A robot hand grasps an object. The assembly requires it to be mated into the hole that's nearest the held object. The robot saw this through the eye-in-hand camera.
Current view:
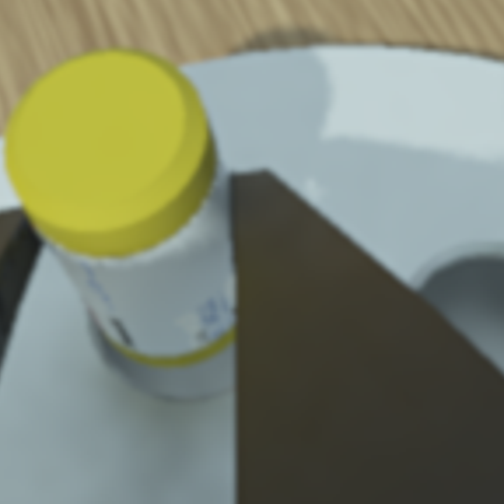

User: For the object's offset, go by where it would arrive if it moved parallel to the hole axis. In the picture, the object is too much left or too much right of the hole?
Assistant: Too much left
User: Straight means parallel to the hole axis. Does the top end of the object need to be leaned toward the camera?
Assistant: No
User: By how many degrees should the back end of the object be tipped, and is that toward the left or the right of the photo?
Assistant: 9°, toward the right.
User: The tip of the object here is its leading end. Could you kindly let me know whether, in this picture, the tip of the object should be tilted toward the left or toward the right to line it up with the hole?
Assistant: The tip should be tilted toward the left.
